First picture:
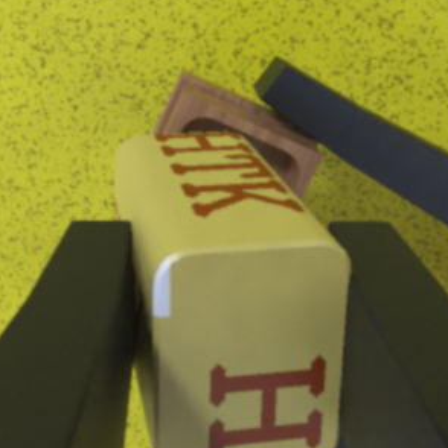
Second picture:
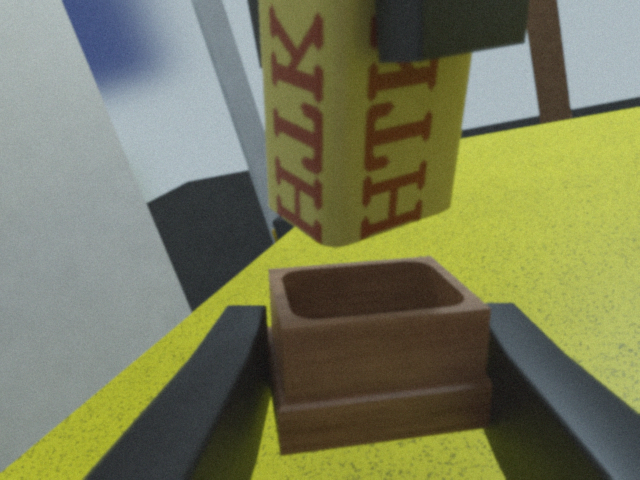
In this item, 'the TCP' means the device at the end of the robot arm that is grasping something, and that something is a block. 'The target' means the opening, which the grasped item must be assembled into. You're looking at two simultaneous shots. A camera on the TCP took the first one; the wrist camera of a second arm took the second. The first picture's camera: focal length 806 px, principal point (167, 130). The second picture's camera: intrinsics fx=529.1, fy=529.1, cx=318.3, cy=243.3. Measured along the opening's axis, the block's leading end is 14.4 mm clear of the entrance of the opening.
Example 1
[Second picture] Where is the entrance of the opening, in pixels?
(368, 286)
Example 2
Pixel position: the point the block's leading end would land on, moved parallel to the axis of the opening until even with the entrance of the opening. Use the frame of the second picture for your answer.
(359, 274)
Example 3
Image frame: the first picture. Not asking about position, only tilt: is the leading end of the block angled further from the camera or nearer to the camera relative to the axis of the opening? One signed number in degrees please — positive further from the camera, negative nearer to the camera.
-6
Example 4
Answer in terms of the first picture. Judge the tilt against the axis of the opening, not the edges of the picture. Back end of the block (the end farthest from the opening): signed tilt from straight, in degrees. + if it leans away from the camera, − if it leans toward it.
6°
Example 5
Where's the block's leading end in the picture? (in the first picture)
(182, 219)
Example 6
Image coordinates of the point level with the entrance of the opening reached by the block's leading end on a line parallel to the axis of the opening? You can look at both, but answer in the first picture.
(182, 197)
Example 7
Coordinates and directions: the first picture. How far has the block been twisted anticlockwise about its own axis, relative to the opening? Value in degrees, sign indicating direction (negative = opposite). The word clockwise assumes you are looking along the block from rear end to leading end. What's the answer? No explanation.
24
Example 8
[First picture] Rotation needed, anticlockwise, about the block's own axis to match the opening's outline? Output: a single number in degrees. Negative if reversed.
-24
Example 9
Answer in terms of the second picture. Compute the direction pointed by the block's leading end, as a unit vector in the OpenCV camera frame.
[0.00, 0.87, 0.50]
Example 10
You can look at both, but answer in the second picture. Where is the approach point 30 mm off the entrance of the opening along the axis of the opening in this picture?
(369, 127)
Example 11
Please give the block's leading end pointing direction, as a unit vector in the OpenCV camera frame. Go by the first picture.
[-0.16, -0.28, 0.95]
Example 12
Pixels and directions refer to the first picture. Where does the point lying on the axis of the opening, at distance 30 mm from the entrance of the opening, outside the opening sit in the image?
(220, 266)
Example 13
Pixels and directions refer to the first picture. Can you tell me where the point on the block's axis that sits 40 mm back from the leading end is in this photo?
(240, 343)
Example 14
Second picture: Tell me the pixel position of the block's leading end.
(359, 206)
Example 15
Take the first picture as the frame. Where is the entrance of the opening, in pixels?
(213, 210)
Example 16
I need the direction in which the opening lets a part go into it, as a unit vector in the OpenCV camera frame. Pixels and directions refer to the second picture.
[0.02, 0.95, 0.31]
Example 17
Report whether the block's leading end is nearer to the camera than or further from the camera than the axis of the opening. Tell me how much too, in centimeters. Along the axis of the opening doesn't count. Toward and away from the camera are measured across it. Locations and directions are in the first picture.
Nearer, 0.3 cm
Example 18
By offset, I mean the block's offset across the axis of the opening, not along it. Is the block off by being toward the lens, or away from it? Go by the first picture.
Toward the lens, 3 mm.
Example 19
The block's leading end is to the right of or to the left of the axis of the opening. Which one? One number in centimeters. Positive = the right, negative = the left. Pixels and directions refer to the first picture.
-0.6
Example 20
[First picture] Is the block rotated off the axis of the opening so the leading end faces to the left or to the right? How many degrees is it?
Left, 10°
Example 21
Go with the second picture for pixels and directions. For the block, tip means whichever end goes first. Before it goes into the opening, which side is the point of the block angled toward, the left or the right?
It's angled toward the left.
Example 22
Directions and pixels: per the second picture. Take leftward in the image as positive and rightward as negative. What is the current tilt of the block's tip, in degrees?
2°
